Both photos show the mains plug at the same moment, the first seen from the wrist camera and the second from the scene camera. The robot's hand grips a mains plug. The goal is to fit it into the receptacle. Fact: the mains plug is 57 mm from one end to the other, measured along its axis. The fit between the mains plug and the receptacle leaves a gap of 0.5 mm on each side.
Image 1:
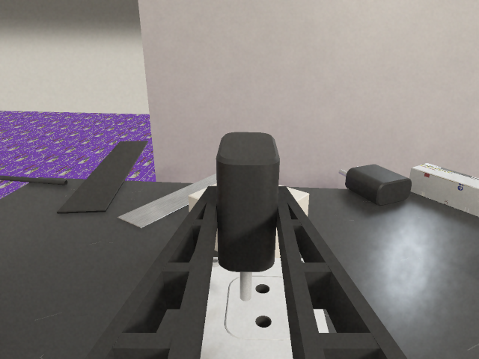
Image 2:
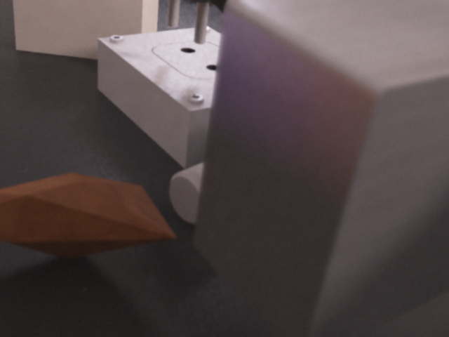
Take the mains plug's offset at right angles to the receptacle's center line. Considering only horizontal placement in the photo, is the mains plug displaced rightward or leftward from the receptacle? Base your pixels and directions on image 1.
It's displaced leftward.
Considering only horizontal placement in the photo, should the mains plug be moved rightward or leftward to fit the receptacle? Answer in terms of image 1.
It should be moved rightward.
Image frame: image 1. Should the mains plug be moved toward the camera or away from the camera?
toward the camera
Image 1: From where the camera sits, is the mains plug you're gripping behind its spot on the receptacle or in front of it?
Behind
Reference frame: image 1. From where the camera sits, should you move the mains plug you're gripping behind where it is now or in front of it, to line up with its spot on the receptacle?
In front
